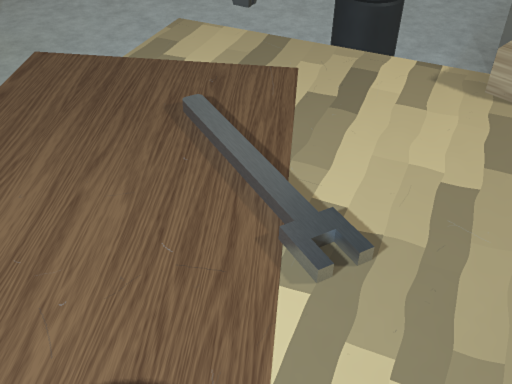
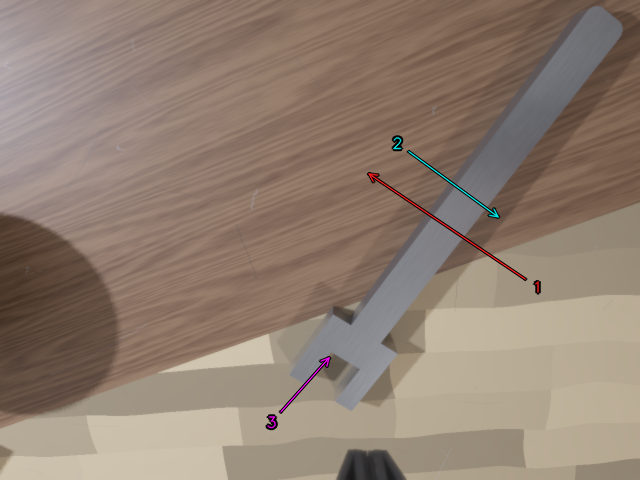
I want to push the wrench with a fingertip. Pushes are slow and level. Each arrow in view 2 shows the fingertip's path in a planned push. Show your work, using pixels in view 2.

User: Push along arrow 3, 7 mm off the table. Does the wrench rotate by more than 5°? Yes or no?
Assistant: Center of mass: [431, 241]
Path: [280, 412] to [329, 357]
The line of the push goes through the center of mass.
That leaves almost no lever to turn it.
Answer: No
